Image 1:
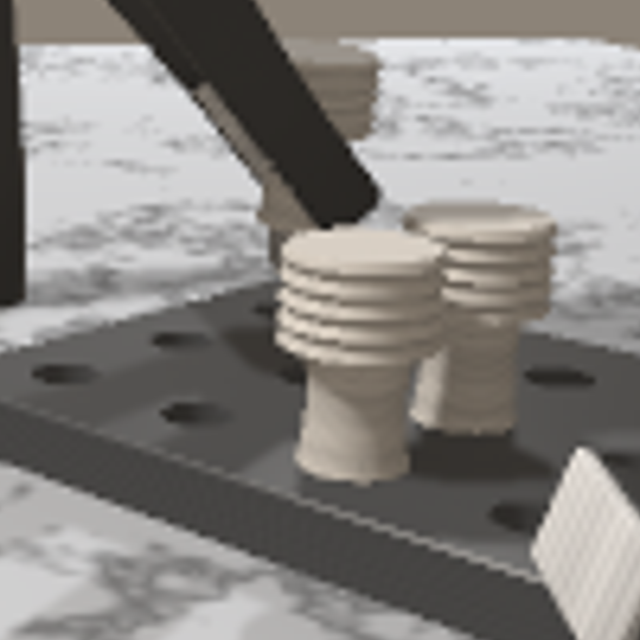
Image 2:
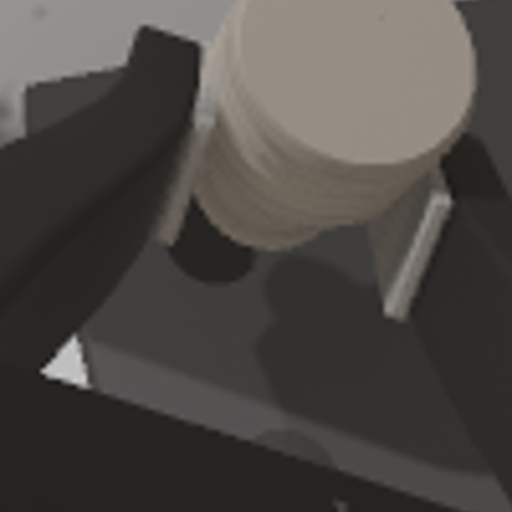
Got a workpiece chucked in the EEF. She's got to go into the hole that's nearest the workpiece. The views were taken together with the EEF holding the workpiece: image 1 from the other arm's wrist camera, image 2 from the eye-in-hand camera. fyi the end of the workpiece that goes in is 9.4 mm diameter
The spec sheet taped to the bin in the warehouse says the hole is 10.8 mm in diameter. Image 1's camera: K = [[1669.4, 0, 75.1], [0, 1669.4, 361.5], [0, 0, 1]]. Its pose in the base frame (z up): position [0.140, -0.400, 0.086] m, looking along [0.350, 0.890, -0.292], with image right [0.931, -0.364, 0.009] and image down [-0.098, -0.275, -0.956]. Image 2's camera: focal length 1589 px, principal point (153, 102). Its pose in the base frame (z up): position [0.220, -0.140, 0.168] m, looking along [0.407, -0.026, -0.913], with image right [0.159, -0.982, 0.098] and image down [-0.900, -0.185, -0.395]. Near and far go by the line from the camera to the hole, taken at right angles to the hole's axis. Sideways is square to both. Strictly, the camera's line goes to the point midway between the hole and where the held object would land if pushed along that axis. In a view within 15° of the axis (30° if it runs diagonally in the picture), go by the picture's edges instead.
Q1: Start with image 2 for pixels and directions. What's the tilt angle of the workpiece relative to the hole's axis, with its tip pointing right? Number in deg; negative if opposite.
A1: -4.9

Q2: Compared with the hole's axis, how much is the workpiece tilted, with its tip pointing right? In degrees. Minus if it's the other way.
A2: -4.9
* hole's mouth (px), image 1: (282, 311)
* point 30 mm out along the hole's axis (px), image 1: (290, 139)
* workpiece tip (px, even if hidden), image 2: (244, 207)
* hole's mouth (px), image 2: (215, 235)
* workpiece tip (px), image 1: (293, 269)
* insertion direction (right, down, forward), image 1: [-0.01, 0.96, 0.29]
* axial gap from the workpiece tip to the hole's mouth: 7.7 mm
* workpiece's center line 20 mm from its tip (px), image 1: (306, 156)
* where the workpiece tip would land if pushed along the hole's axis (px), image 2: (233, 231)
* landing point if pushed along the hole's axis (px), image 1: (291, 313)
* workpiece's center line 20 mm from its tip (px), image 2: (298, 133)

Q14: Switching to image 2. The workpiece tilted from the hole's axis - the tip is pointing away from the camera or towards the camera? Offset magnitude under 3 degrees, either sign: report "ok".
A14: ok

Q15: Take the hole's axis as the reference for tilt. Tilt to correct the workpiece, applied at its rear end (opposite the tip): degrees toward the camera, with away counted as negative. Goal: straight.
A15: 2.3°

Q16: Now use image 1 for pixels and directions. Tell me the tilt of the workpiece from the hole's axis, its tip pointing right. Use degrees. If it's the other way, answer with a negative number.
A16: -3.5

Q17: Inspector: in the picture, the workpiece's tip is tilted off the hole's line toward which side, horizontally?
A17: Left

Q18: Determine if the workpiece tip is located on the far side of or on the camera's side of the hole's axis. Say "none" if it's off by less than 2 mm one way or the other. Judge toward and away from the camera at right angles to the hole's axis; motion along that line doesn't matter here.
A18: none
